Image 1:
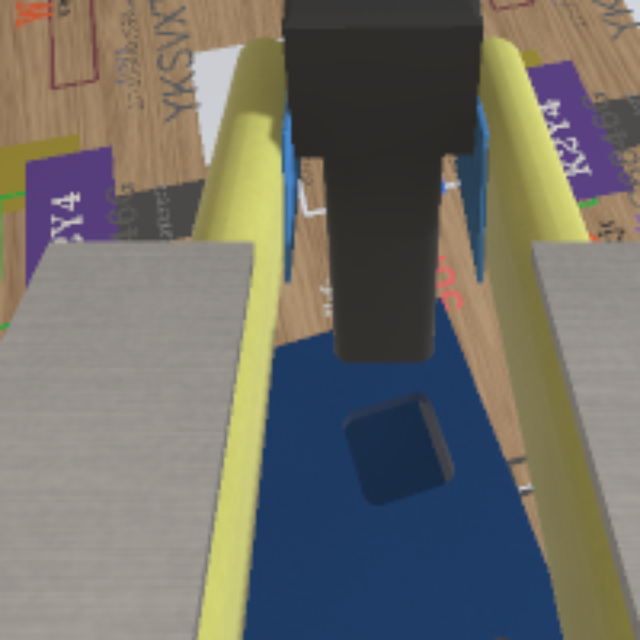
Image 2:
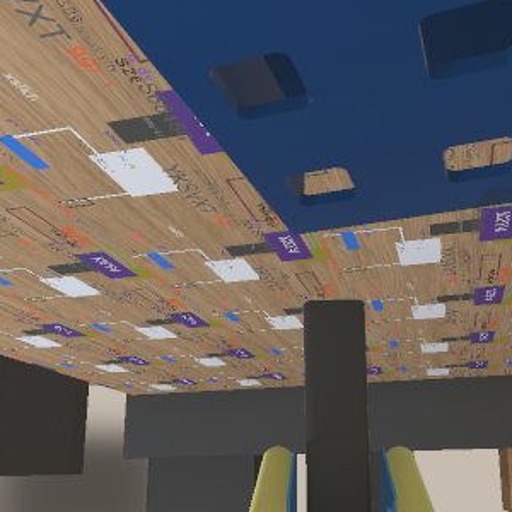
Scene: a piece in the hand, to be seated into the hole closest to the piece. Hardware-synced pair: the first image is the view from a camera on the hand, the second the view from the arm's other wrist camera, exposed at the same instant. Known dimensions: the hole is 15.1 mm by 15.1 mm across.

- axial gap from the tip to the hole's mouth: 27.9 mm
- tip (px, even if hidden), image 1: (383, 318)
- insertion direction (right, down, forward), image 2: [-0.01, -0.98, 0.20]
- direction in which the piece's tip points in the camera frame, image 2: [-0.02, -0.99, 0.16]
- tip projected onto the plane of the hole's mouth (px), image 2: (331, 203)
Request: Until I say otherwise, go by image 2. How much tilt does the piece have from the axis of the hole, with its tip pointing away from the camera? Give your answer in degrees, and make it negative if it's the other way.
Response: -2
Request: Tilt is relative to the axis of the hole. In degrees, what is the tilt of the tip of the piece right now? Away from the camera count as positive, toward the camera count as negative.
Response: -2°
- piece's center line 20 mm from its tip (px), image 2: (335, 389)
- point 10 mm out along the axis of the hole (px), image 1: (399, 420)
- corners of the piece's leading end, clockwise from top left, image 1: (338, 277), (426, 276), (431, 360), (337, 361)
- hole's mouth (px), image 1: (398, 447)
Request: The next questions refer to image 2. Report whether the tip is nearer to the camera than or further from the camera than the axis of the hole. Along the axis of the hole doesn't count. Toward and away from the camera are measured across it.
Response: further
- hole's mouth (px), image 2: (322, 188)
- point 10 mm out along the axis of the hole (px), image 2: (322, 226)
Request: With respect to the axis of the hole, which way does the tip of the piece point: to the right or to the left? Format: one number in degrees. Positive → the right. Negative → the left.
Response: -1
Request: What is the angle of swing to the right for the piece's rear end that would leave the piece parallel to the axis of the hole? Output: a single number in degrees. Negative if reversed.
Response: -1
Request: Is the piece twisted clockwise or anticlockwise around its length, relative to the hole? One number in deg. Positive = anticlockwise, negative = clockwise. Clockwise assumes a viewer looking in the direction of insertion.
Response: -17
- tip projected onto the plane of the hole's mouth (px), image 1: (381, 400)
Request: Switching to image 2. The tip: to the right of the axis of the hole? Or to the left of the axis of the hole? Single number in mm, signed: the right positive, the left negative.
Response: 2.4
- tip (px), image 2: (333, 308)
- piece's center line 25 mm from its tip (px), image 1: (382, 219)
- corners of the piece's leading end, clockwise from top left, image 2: (304, 300), (363, 299), (359, 314), (306, 316)
